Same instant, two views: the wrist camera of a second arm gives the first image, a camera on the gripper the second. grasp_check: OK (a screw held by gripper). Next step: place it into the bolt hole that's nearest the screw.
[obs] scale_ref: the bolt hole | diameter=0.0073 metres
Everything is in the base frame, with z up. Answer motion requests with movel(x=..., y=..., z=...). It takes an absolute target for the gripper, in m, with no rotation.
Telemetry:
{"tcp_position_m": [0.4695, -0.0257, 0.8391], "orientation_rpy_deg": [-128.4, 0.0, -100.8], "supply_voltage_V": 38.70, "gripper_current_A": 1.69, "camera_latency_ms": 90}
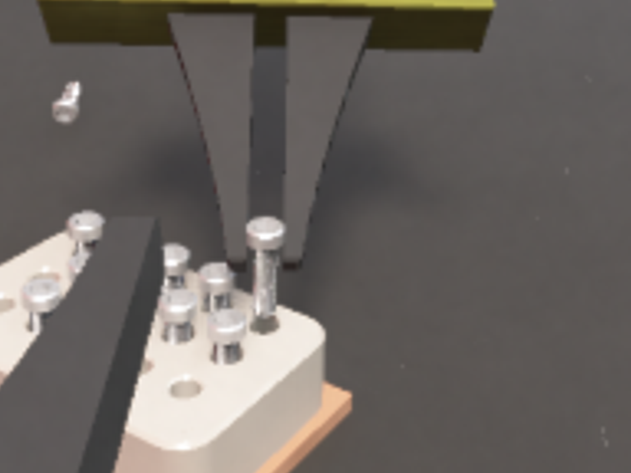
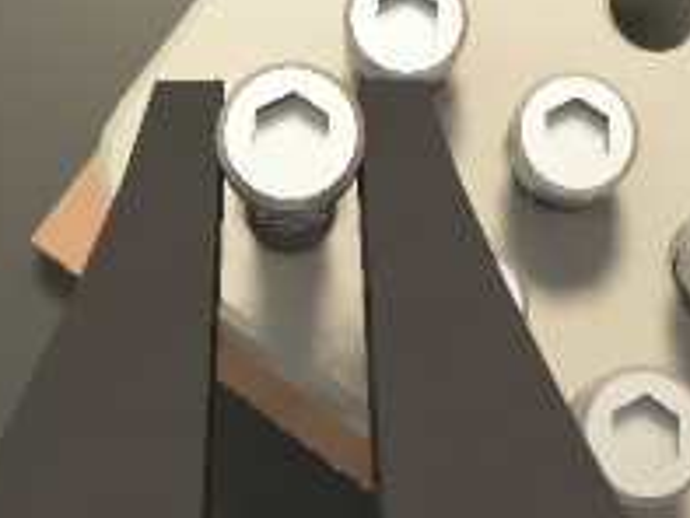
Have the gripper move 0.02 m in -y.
movel(x=0.4695, y=-0.0457, z=0.8391)
